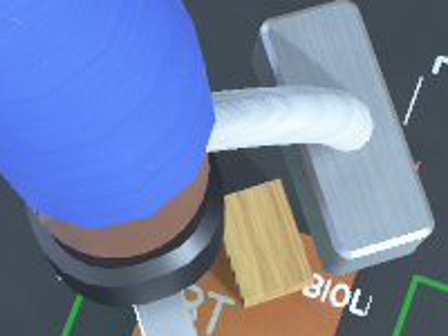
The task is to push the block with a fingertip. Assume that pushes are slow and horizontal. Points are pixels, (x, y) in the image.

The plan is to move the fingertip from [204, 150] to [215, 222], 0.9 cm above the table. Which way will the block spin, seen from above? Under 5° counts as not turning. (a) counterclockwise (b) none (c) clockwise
a

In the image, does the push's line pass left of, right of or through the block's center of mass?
Left of it

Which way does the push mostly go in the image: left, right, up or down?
down
